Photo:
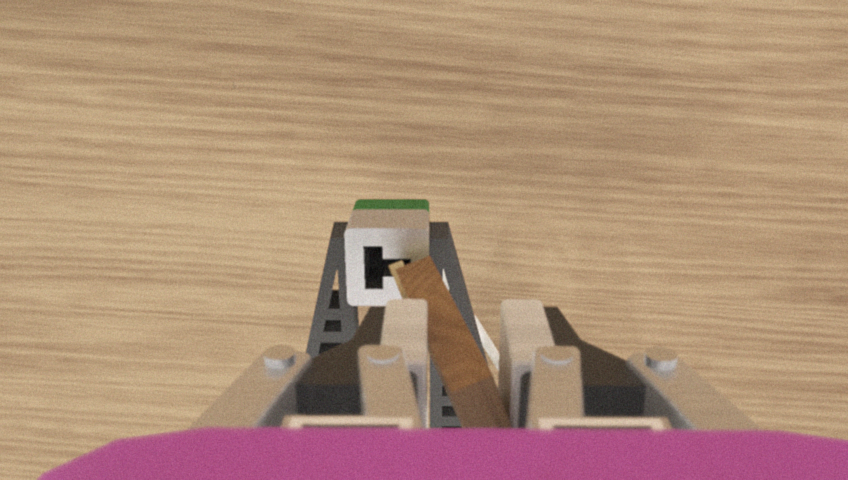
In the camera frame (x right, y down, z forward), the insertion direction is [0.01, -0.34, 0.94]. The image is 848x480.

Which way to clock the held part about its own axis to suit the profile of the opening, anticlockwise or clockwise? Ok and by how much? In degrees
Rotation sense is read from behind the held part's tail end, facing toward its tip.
18.9 degrees clockwise
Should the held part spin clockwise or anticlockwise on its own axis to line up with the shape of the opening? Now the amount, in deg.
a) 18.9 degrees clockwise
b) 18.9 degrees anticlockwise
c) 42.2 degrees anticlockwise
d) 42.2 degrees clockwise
a
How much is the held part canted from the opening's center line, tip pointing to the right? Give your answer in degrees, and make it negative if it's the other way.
-12.0
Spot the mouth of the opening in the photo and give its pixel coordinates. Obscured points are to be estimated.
[387, 267]
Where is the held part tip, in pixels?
[415, 275]
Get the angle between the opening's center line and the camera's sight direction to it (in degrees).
22.4
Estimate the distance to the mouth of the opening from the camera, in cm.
17.1 cm
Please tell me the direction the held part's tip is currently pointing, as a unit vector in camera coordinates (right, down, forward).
[-0.19, -0.34, 0.92]
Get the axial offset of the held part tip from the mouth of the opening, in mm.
3.6
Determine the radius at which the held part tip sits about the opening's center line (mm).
6.4
